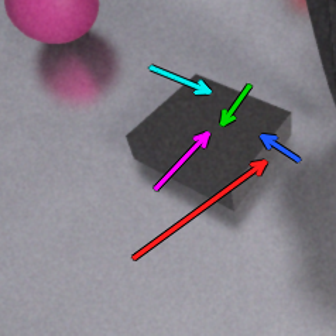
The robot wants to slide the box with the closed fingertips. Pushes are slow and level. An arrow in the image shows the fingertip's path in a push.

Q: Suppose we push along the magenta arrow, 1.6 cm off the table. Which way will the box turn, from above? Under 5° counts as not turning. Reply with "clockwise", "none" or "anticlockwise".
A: none
